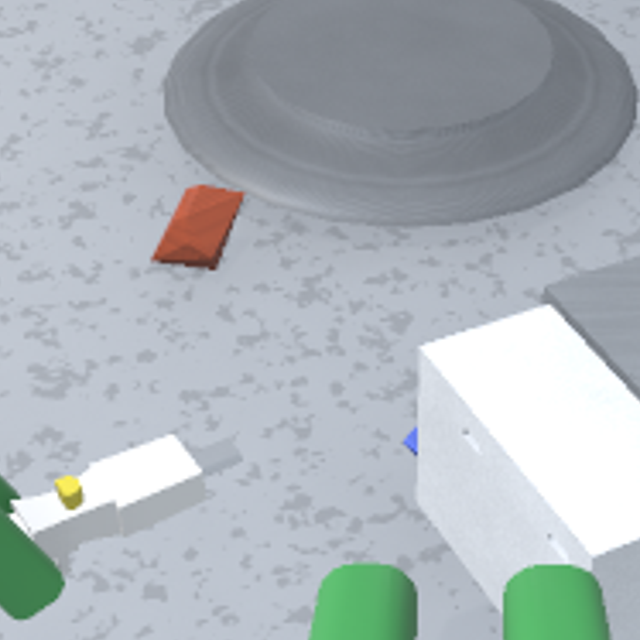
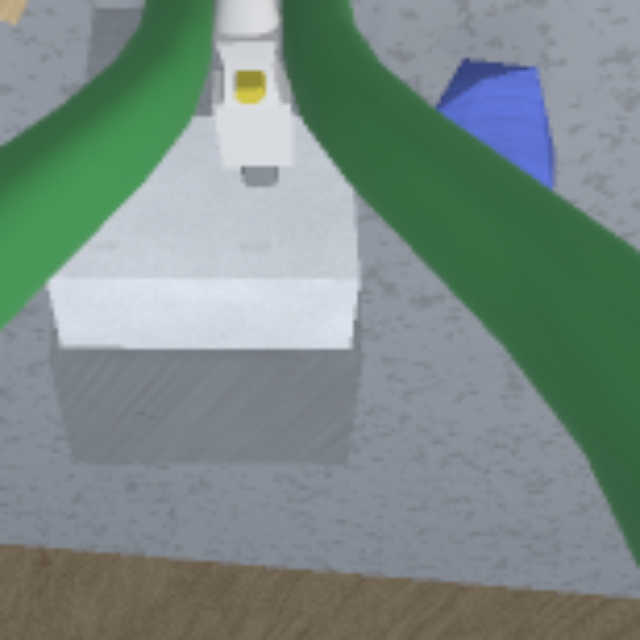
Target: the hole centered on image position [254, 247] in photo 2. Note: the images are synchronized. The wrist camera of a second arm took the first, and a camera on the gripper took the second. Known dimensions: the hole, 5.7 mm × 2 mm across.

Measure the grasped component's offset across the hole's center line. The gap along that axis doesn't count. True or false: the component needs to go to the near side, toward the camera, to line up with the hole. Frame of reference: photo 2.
False
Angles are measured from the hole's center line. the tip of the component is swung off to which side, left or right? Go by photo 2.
right
